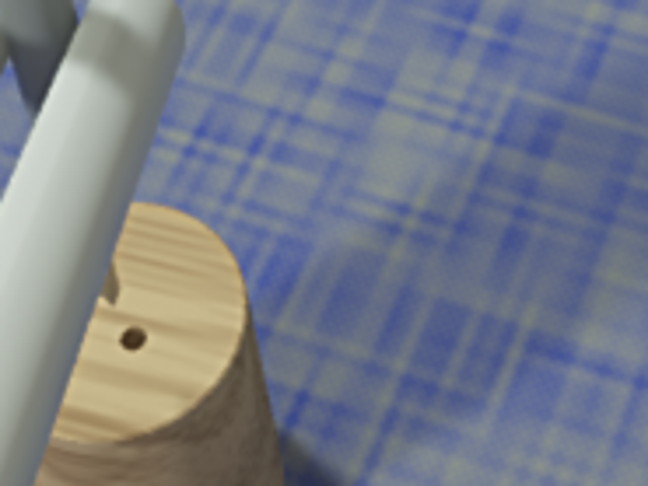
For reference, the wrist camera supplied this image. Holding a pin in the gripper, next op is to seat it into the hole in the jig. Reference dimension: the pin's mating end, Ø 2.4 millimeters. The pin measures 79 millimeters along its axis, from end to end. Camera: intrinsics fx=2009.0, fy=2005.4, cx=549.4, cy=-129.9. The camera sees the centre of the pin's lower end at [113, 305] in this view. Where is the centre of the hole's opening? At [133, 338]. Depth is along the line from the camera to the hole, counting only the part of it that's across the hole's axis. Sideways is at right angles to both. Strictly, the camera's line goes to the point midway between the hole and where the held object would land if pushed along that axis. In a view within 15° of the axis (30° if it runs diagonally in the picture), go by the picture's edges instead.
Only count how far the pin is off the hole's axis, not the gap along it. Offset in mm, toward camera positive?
1.8 mm

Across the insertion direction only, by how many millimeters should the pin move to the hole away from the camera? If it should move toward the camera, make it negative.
+1.8 mm

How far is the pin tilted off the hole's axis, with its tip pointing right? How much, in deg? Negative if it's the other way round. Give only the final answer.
-1

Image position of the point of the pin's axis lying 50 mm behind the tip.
[43, 36]

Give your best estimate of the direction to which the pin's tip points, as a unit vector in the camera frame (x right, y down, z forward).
[-0.04, 0.65, 0.76]

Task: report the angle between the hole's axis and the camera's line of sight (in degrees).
29 degrees

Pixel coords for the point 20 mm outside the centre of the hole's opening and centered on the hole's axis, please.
[105, 250]

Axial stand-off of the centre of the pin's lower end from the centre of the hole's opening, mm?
11.7 mm

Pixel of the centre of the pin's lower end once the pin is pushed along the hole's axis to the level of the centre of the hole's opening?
[129, 355]
